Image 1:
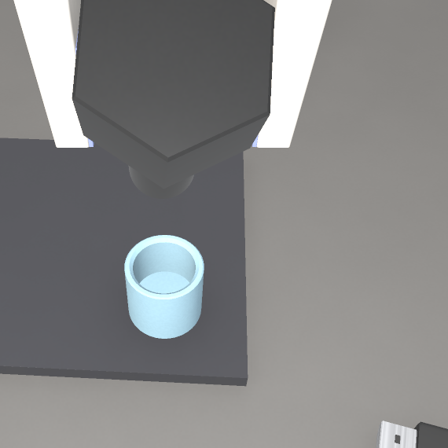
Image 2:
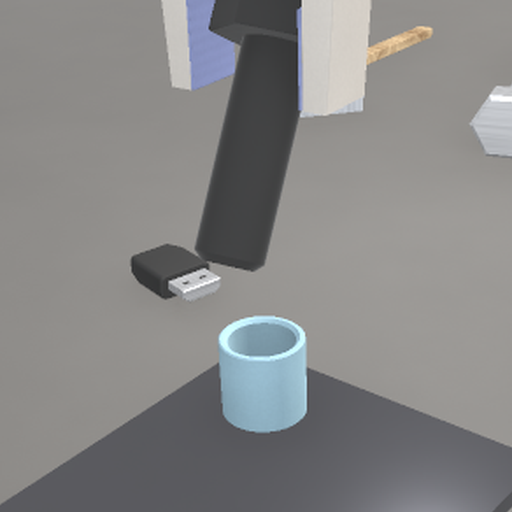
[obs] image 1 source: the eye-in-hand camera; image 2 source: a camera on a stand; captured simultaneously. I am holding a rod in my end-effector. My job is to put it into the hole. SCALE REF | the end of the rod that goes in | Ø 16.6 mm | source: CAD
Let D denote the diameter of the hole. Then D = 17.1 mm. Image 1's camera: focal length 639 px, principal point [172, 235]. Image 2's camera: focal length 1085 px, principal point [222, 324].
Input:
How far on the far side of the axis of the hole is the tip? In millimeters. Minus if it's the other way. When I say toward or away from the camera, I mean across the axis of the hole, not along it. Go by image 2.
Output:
-9.7

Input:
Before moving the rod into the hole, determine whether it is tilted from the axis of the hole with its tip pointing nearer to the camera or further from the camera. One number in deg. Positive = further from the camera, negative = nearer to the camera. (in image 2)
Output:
-26

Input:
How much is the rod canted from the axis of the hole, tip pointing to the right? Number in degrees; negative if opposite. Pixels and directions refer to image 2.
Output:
-16

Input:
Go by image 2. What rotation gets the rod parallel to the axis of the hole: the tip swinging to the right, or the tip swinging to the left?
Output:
Right

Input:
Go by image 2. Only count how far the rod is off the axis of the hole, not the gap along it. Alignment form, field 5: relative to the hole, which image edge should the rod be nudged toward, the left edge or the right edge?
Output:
Right edge

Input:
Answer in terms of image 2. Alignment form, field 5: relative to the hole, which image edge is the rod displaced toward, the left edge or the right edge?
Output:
Left edge
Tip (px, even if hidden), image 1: [161, 168]
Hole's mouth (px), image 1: [164, 265]
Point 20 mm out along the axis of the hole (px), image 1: [163, 217]
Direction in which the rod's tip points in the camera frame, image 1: [-0.05, 0.14, 0.99]
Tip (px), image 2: [227, 265]
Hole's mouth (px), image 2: [261, 336]
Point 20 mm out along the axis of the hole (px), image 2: [258, 264]
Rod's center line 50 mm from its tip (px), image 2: [277, 48]
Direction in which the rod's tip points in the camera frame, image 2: [-0.23, 0.97, 0.07]
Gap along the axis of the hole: 25.0 mm
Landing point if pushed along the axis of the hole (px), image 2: [233, 359]
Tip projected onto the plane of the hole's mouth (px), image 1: [163, 230]

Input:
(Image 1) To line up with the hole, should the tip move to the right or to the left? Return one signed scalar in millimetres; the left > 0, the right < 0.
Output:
-0.1
